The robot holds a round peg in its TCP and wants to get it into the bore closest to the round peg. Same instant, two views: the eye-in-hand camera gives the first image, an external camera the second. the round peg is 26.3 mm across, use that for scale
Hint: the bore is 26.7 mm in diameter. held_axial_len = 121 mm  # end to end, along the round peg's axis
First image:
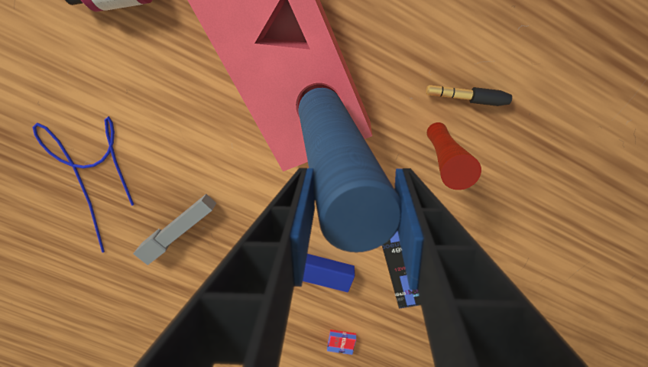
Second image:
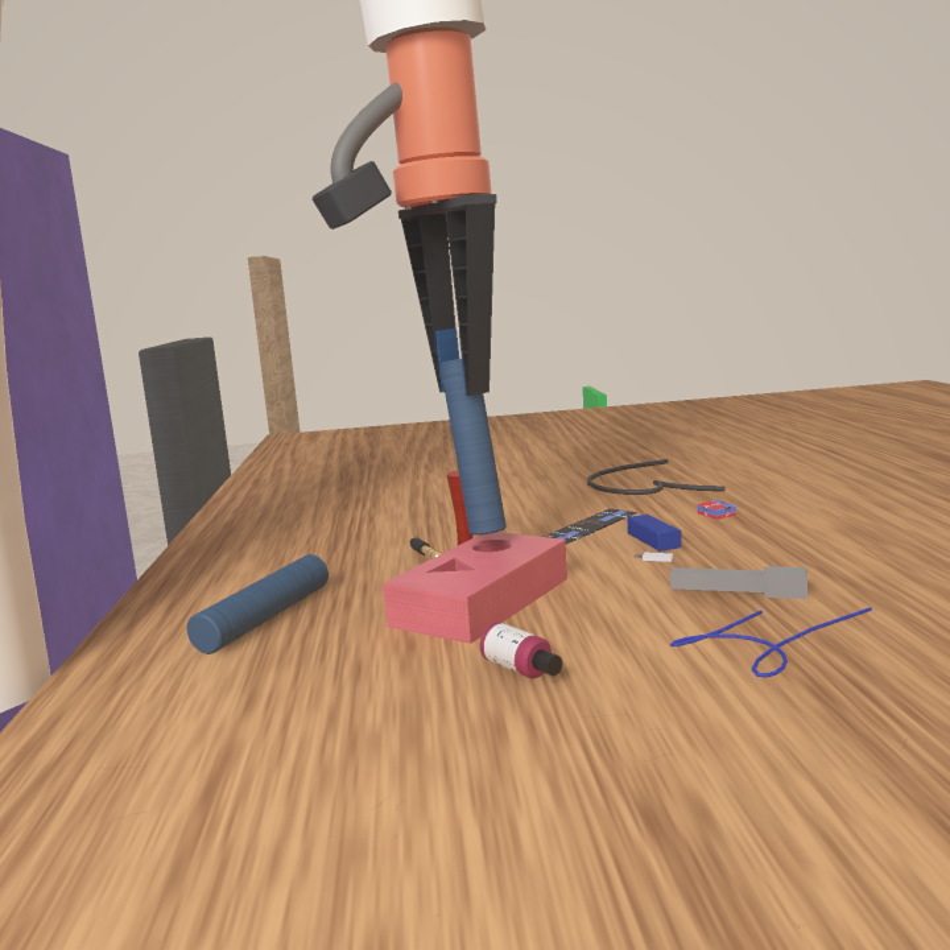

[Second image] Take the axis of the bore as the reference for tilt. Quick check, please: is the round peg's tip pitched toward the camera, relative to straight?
Yes

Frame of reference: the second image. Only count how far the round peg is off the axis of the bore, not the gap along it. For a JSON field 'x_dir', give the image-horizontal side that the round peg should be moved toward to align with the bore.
right

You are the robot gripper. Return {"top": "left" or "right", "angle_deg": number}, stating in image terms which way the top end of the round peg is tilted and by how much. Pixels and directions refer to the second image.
{"top": "left", "angle_deg": 6}

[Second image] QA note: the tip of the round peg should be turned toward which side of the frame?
Left

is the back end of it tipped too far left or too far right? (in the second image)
left
